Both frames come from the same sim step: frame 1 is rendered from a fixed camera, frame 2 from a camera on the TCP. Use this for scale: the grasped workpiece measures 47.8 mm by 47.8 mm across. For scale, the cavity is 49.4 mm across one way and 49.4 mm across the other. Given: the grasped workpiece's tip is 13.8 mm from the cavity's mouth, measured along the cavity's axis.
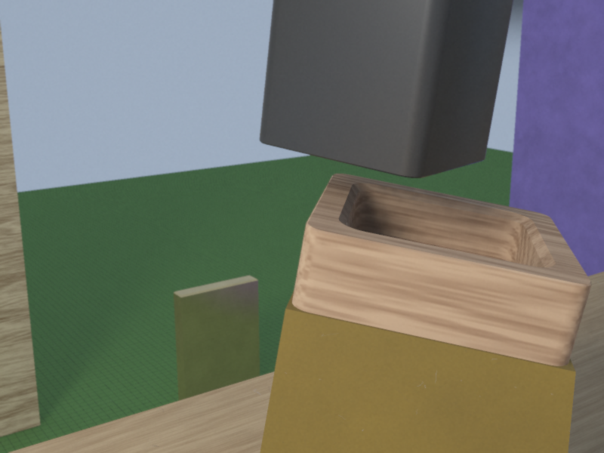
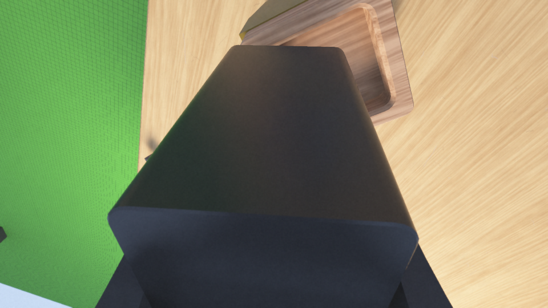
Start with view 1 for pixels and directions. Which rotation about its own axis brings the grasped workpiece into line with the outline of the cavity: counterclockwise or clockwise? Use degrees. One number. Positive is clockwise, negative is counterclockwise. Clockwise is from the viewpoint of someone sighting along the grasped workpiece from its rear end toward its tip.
-25
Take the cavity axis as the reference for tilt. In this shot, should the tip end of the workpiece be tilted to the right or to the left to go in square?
It should be tilted to the left.
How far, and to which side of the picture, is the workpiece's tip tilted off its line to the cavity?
3° to the right
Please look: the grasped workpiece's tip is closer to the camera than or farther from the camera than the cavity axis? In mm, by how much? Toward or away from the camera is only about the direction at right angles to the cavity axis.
Farther, 5 mm
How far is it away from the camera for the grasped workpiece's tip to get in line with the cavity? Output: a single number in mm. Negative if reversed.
-5
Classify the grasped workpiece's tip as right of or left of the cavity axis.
Left
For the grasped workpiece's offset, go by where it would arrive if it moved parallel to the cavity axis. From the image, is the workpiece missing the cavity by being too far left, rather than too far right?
Yes
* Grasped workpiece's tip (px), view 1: x=374, y=150
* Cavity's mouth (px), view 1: x=443, y=220
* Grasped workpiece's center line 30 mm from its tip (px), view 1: x=390, y=38
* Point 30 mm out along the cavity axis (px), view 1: x=469, y=109
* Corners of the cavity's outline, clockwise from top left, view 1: x=359, y=182, x=524, y=215, x=550, y=267, x=344, y=225
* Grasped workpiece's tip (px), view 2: x=284, y=100
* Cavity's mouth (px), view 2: x=330, y=80
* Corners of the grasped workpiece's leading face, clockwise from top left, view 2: x=226, y=44, x=346, y=46, x=332, y=147, x=236, y=142
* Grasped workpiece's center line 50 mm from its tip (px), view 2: x=276, y=170
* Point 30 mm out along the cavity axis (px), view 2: x=341, y=107
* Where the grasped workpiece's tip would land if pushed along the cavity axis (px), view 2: x=284, y=89
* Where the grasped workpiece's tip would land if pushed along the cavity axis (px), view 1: x=365, y=199
